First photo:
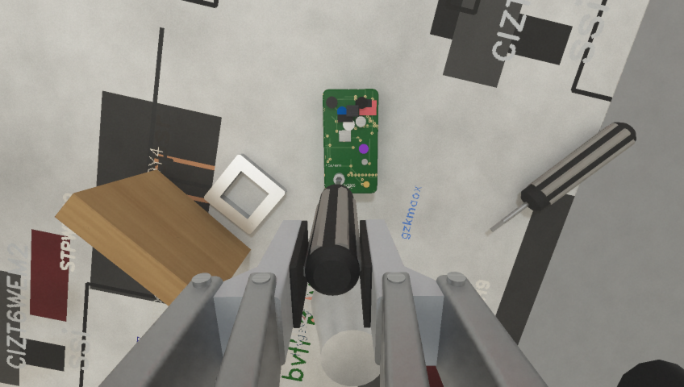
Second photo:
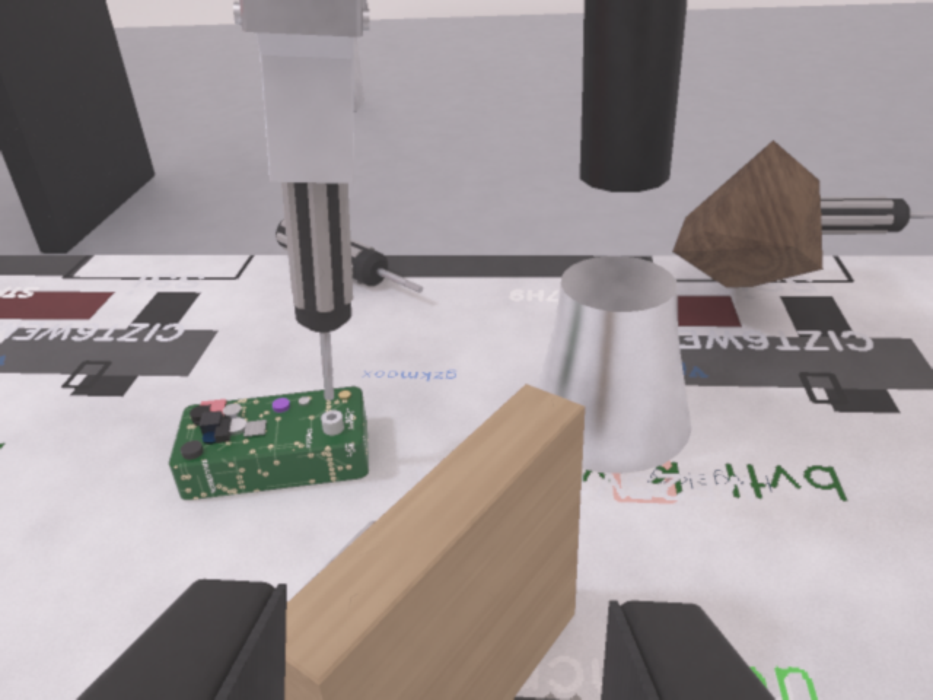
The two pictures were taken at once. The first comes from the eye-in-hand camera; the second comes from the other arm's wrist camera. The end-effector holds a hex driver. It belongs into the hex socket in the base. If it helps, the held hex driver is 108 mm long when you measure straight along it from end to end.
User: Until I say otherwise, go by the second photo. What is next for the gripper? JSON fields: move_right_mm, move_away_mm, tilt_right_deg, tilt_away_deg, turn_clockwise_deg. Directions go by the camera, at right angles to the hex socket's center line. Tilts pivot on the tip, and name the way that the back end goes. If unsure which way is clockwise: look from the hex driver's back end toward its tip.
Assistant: {"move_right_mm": -0.5, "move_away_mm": 0.6, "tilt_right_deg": -5, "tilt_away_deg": 1, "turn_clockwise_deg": 0}
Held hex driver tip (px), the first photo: (338, 183)
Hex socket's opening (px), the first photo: (339, 179)
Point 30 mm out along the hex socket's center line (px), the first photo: (338, 189)
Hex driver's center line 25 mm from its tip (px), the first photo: (337, 195)
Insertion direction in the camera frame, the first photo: [0.01, -0.22, 0.98]
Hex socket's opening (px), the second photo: (331, 416)
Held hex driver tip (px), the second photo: (329, 397)
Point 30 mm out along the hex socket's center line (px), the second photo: (318, 345)
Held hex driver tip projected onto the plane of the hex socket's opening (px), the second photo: (333, 417)
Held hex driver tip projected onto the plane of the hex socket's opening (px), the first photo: (338, 180)
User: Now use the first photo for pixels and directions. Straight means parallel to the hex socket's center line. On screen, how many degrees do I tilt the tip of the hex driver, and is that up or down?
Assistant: 5°, down
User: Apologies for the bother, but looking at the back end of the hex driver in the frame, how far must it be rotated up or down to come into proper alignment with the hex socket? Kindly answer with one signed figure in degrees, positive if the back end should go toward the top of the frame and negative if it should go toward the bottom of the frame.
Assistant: +5°
